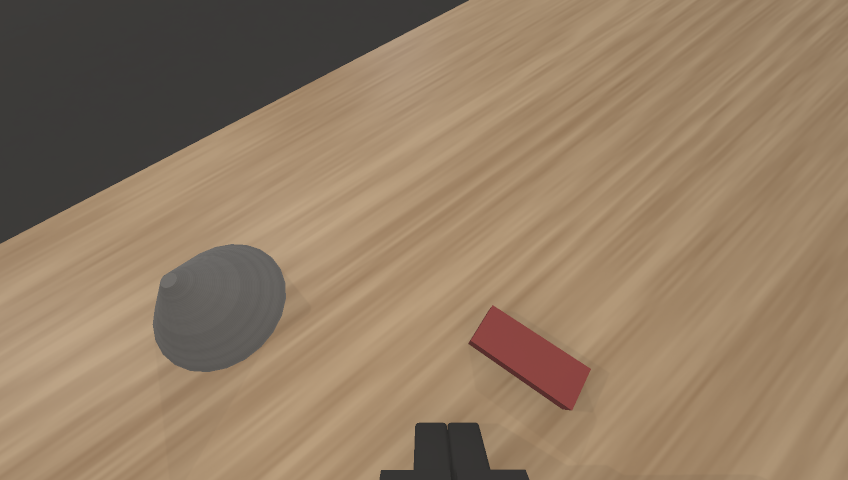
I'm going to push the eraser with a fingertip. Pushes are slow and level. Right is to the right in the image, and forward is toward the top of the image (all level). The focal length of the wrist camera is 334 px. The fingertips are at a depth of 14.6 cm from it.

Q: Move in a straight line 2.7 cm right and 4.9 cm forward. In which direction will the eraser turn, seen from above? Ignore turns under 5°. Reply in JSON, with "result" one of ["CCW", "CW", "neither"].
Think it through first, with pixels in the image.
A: The push goes from (446, 433) to (497, 319).
In the image, it goes mostly up.
The center of mass is at (526, 355).
The push's line passes left of the center of mass.
Pushing up, left of the center of mass, turns it clockwise.
Answer: {"result": "CW"}
